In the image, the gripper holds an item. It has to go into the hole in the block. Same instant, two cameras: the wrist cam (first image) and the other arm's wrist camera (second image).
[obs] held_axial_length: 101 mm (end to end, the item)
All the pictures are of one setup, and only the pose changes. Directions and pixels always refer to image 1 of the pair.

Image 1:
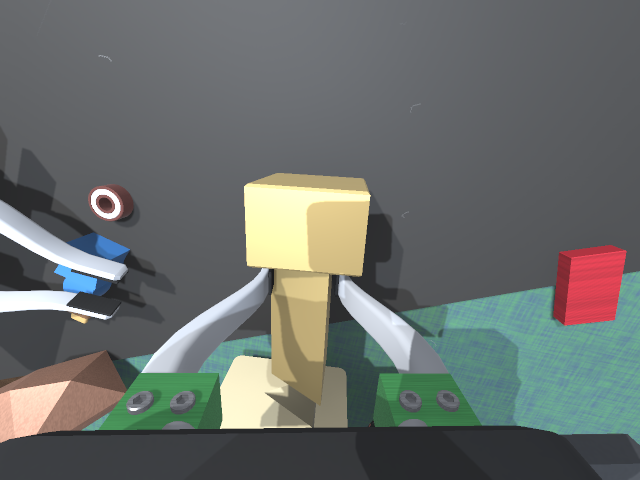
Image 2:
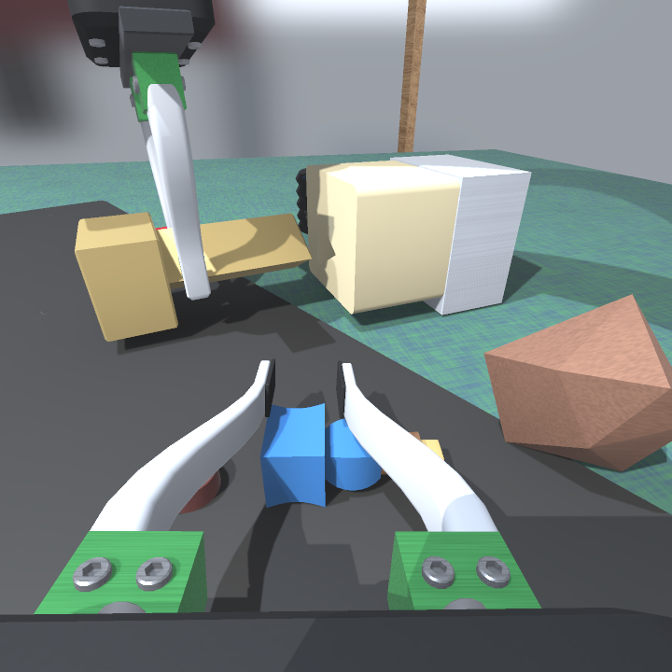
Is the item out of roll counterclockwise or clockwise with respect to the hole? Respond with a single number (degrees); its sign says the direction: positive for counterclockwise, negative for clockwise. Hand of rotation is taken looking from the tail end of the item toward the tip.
-2
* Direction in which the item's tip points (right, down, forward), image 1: [-0.05, 0.95, 0.32]
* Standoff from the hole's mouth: 11.8 mm

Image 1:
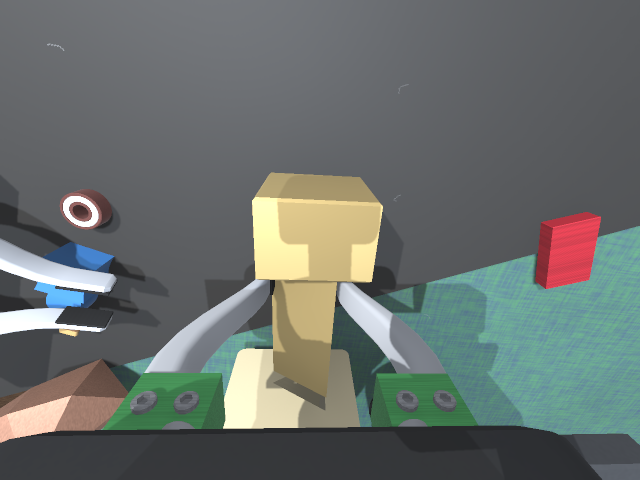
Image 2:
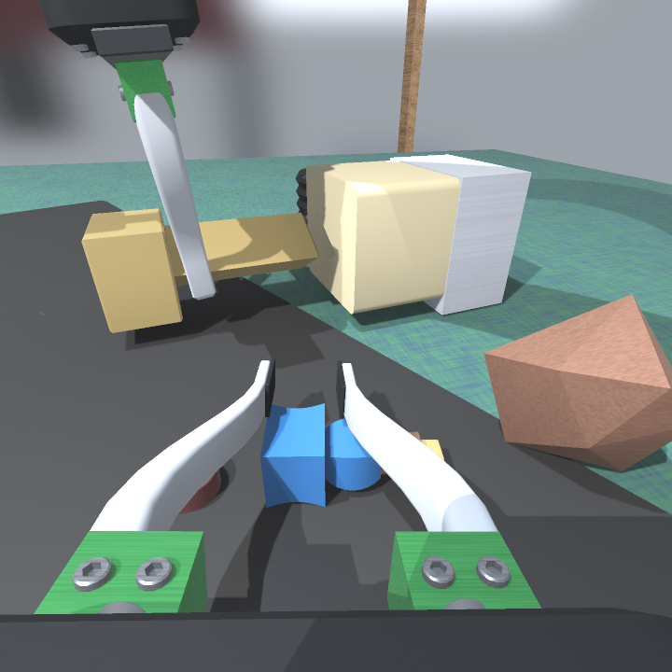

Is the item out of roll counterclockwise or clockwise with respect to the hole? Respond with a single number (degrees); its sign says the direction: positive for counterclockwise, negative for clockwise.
0
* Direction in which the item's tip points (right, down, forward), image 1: [-0.06, 0.91, 0.41]
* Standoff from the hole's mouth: 7.9 mm

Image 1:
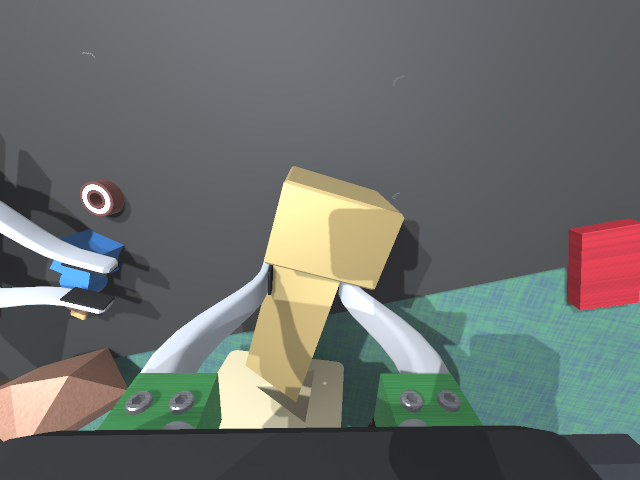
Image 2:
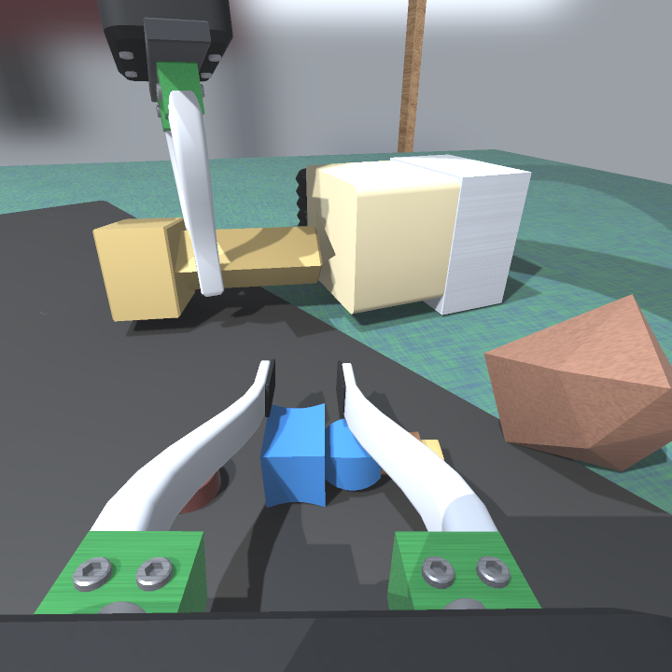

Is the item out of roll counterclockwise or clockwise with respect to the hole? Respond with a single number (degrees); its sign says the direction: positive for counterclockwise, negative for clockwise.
9
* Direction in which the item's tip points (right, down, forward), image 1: [-0.29, 0.90, 0.33]
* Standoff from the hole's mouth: 5.1 mm

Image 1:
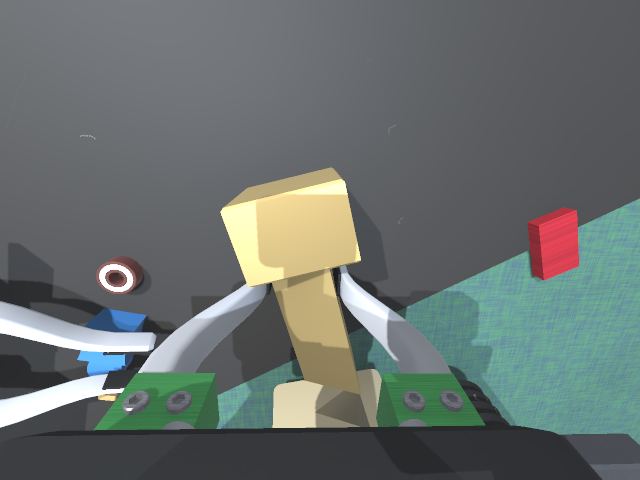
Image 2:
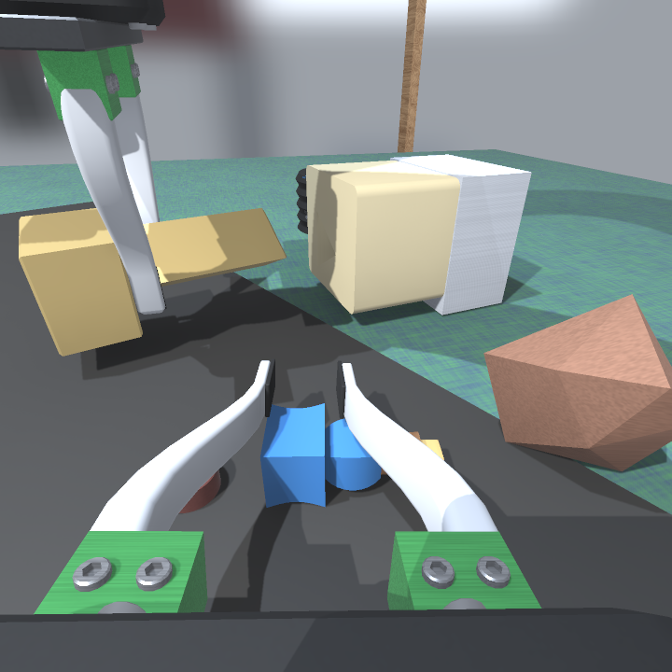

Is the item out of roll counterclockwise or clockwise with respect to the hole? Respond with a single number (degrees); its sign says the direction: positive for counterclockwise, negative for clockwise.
-5
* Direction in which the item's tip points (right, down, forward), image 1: [0.23, 0.91, 0.34]
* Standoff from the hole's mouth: 28.7 mm
